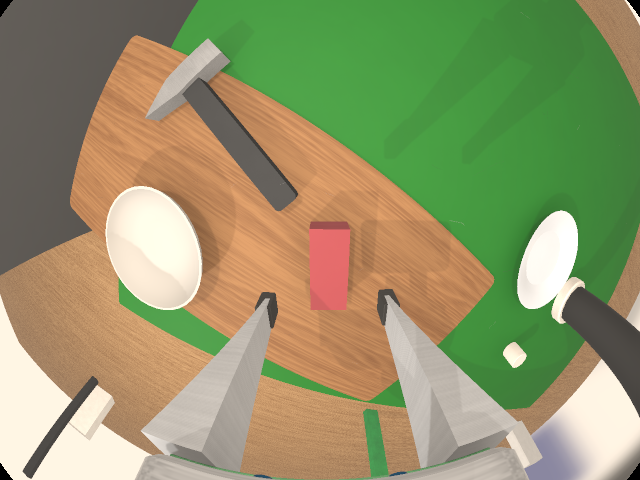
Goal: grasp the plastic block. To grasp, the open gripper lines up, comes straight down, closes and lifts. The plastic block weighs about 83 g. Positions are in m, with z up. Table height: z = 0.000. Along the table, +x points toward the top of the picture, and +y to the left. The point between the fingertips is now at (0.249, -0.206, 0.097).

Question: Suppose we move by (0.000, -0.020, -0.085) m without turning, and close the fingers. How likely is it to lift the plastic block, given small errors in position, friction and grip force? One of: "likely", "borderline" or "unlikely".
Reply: borderline

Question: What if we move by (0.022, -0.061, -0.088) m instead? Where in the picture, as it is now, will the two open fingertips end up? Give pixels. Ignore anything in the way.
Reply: (353, 235) and (418, 234)

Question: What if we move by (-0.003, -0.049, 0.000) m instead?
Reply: (348, 307) and (440, 300)

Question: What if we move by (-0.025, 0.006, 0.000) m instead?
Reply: (272, 329) and (366, 328)

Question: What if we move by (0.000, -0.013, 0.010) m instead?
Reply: (293, 311) and (398, 307)

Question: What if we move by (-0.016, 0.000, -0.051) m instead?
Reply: (288, 287) and (364, 285)

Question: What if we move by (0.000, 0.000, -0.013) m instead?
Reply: (280, 293) and (374, 291)

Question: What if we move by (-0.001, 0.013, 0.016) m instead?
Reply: (252, 316) and (361, 315)
